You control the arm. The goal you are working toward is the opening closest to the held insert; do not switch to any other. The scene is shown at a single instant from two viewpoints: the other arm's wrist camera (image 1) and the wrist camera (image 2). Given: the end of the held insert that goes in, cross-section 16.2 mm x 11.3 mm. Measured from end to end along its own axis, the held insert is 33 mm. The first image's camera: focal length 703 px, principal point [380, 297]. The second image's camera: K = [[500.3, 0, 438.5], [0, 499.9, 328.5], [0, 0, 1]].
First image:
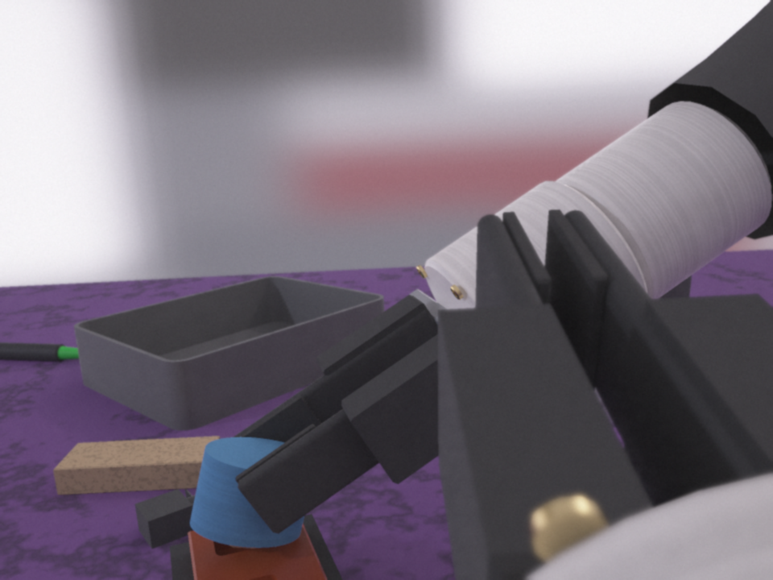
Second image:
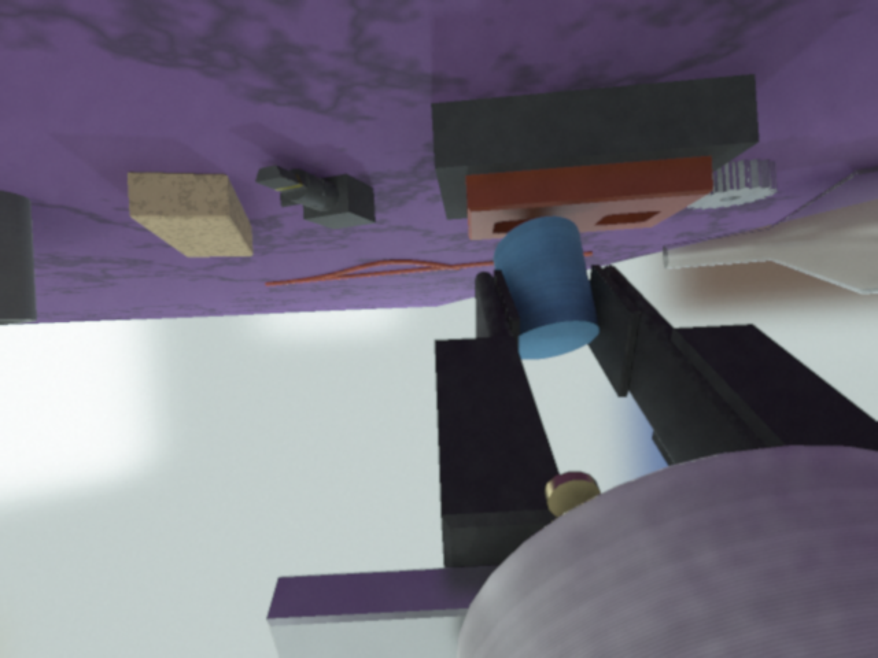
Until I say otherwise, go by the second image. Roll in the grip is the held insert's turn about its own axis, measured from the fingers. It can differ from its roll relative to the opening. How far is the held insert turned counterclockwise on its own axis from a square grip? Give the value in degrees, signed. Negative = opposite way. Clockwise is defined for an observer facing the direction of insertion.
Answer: 0
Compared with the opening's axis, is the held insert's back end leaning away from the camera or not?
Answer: No
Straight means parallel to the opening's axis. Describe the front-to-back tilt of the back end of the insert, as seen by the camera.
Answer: Leaning toward the camera
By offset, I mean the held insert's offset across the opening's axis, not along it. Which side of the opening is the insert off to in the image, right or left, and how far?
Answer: Right, 4.0 mm
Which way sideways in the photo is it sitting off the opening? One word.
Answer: right
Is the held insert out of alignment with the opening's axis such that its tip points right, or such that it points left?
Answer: Left
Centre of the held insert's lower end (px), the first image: [242, 542]
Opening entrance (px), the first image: [241, 540]
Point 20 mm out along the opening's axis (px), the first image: [235, 486]
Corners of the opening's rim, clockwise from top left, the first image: [212, 535], [264, 524], [271, 544], [216, 557]
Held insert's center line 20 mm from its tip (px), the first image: [254, 489]
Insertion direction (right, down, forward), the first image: [0.05, 0.97, 0.25]
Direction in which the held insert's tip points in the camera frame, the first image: [-0.23, 0.95, 0.21]
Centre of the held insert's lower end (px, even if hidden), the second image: [531, 230]
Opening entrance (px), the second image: [516, 226]
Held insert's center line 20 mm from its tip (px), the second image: [543, 297]
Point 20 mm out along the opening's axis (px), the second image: [521, 298]
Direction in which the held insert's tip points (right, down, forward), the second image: [-0.10, -0.95, 0.29]
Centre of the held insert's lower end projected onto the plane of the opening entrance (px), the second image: [531, 225]
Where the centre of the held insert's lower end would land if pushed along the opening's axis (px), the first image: [243, 546]
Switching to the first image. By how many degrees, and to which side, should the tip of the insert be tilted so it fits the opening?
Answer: 17° to the right
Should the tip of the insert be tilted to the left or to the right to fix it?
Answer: The tip should be tilted to the right.
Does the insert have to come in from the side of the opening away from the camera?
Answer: No
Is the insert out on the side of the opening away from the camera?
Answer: No
